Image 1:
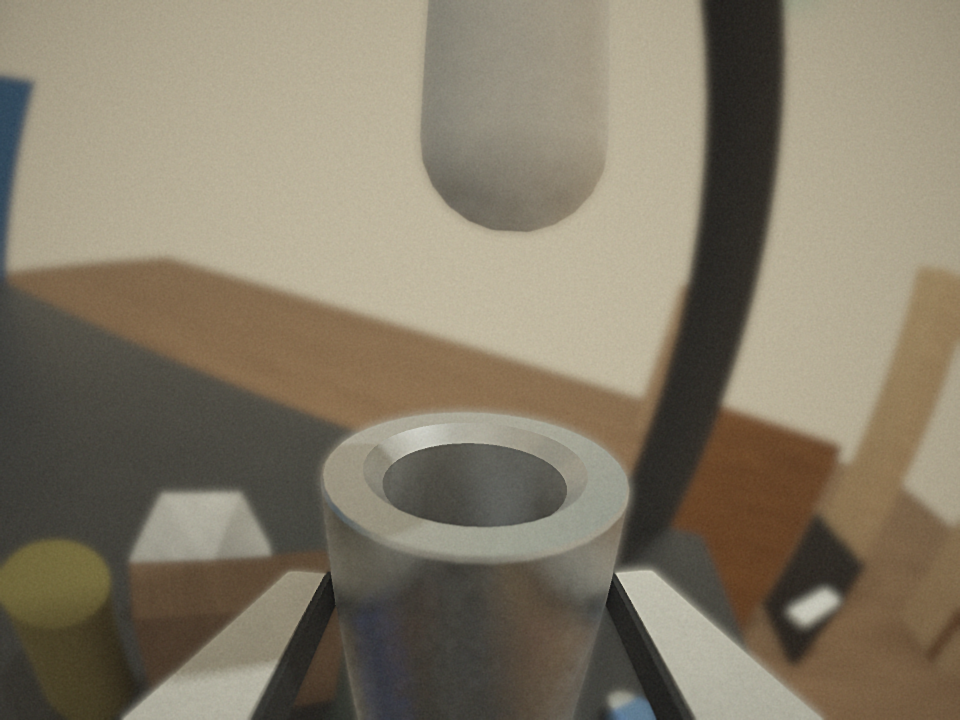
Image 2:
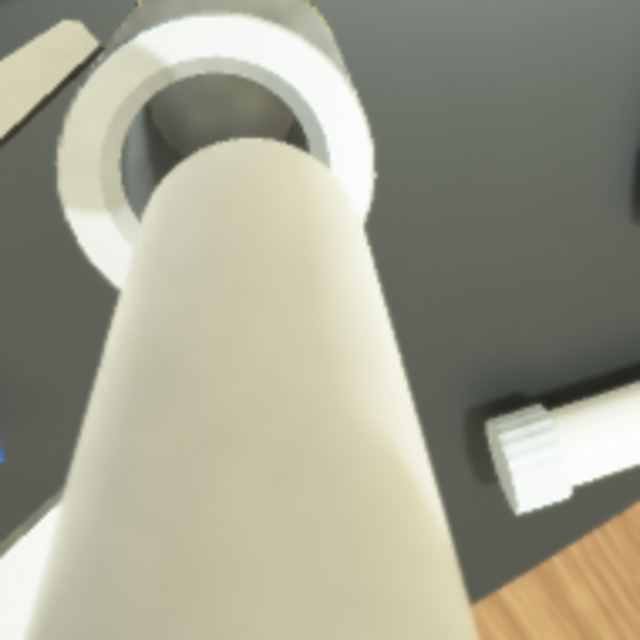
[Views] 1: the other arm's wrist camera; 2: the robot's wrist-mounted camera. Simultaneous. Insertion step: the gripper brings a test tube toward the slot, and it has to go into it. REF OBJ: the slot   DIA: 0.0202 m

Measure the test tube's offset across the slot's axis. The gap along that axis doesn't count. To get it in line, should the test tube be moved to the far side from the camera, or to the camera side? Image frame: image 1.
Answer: To the camera side, 2.9 mm.

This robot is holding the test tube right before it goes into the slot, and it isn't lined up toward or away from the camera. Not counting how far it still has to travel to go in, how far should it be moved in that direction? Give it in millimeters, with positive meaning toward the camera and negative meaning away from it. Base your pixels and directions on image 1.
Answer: +2.9 mm

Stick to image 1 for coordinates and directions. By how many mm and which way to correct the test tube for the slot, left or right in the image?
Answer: 2.4 mm left
